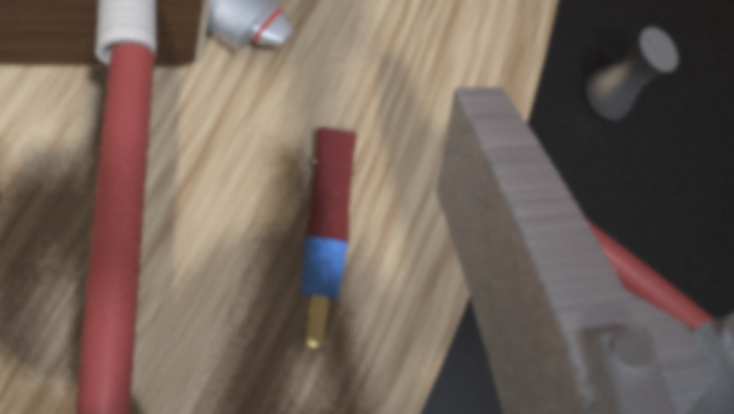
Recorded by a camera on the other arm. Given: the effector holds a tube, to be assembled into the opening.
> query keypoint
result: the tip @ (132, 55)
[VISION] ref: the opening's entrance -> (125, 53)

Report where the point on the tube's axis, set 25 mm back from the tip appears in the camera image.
(124, 147)
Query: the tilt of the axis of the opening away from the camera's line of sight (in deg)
60.8
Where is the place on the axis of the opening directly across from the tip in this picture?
(125, 56)
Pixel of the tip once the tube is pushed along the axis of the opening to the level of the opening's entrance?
(132, 52)
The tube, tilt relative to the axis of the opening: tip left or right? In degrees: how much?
3.4° right
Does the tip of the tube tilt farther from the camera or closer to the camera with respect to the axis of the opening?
Farther
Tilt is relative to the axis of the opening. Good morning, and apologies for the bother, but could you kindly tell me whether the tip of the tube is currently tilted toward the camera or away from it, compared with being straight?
Away
